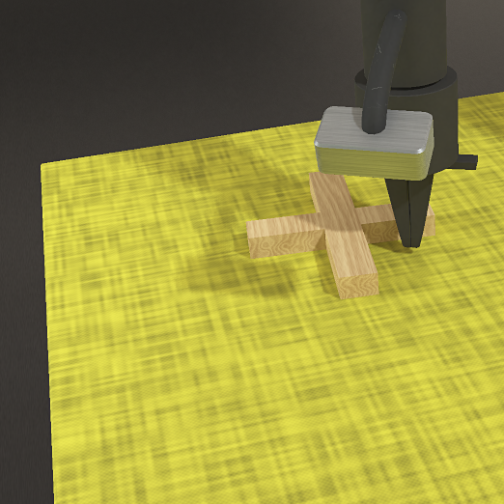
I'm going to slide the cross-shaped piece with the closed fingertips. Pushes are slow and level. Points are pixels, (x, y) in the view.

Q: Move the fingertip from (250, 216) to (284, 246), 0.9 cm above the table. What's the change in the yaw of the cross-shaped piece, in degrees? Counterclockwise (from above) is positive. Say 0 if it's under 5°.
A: 23
